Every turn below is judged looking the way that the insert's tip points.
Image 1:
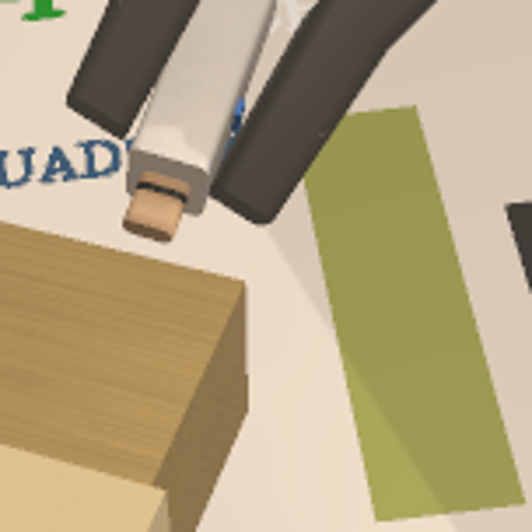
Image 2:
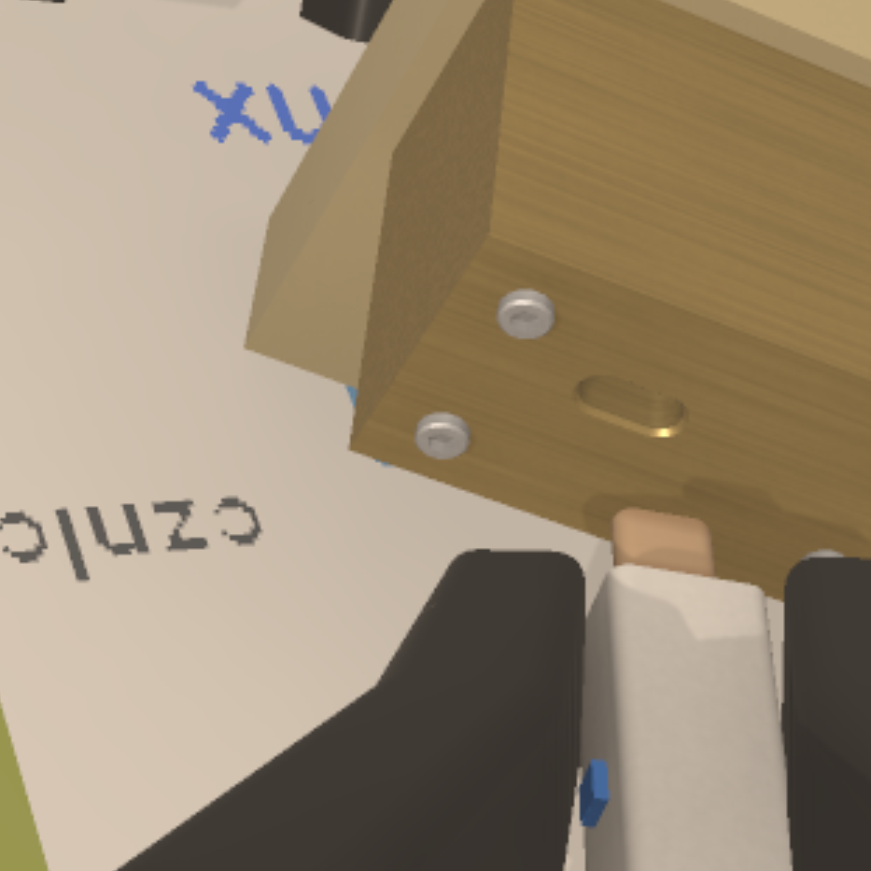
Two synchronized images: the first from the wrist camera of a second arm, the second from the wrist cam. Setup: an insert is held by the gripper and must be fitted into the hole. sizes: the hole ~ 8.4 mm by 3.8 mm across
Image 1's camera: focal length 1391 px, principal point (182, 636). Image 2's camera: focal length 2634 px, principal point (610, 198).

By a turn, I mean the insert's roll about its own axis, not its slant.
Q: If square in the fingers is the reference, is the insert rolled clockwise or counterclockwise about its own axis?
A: clockwise
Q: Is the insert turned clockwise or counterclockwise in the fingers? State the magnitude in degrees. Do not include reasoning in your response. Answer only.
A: 17.8° clockwise
